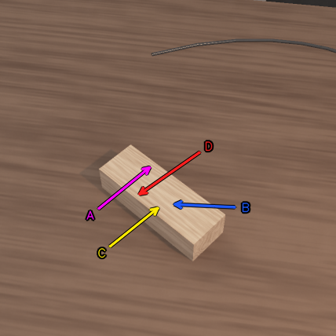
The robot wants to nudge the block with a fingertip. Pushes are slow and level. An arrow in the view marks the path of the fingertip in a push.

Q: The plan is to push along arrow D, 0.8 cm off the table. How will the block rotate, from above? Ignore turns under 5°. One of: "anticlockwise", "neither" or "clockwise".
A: anticlockwise
